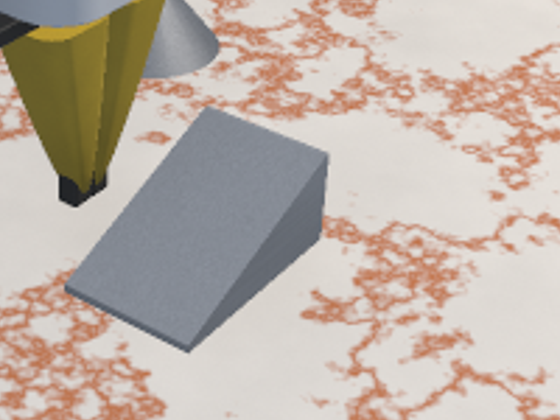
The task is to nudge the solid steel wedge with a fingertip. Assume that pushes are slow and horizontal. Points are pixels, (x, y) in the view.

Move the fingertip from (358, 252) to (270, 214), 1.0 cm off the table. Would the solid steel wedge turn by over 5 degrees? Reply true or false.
true
